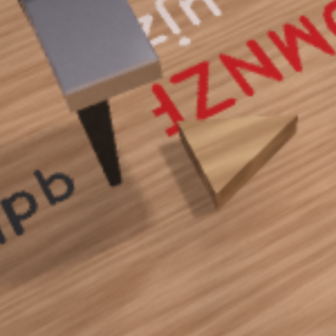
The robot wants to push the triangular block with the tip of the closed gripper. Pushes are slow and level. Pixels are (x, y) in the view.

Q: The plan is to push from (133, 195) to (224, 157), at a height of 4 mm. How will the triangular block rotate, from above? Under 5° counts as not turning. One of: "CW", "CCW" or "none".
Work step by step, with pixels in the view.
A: In the view, it goes mostly right.
The center of mass is at (231, 151).
The push's line passes through the center of mass.
Pushing right, through the center of mass, slides it with almost no turn.
Answer: none
